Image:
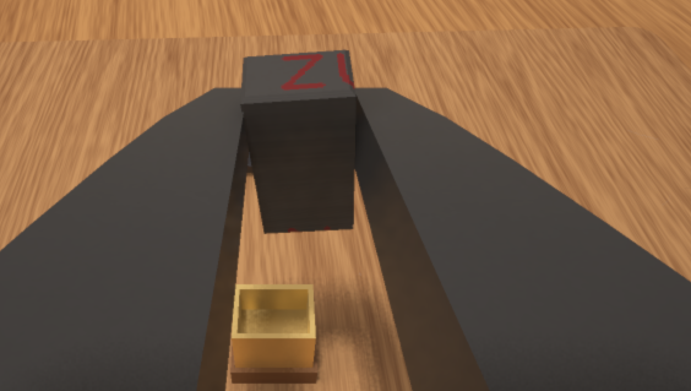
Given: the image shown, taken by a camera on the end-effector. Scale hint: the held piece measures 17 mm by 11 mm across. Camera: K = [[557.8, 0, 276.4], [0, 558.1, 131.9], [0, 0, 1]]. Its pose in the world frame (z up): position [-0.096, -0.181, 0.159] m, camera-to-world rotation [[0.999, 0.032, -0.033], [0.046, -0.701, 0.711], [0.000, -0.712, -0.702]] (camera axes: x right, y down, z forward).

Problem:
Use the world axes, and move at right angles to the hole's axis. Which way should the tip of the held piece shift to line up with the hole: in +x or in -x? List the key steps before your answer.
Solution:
Move right ≈ -7.0 mm, along [1.00, 0.01, 0.00]
Move away from the camera ≈ 3.1 mm, along [-0.01, 1.00, 0.00]
x: -7.0 × 1.0 + 3.1 × -0.01 = -7.0 mm
Answer: -x

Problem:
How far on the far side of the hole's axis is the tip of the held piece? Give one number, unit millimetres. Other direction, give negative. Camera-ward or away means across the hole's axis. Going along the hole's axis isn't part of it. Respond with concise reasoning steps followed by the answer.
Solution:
Leading end at (307, 210), hole at (273, 310)
Gap along the axis ≈ 47.0 mm
Pushed straight in, it lands at (300, 322)
Its miss has a component of 11.3 px towards the camera
Scale that way ≈ 3.61 px/mm
Offset = 11.3 / 3.61 = 3.1 mm
Answer: -3.1

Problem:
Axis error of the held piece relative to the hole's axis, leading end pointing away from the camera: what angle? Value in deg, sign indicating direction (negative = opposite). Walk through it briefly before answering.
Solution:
If it were straight, the held piece would be seen about 38° from end-on
It's seen about 36° from end-on
Its top leans 38 - 36 = 2° towards the camera, so its leading end points away from the camera
Answer: 2

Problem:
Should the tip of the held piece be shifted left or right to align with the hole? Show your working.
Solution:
Leading end at (307, 210), hole at (273, 310)
Gap along the axis ≈ 47.0 mm
Pushed straight in, it lands at (300, 322)
Its miss has a component of 27.1 px right
Scale that way ≈ 3.86 px/mm
Offset = 27.1 / 3.86 = 7.0 mm
Answer: left

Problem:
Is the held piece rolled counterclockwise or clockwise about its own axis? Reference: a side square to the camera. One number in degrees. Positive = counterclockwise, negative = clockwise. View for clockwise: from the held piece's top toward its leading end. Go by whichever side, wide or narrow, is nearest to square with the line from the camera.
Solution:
-2

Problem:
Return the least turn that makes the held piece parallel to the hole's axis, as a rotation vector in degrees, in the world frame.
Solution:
[-1, 5, 0]
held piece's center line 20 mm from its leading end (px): (302, 141)
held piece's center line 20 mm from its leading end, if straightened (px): (312, 139)
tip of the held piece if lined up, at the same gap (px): (272, 197)
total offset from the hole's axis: 7.7 mm
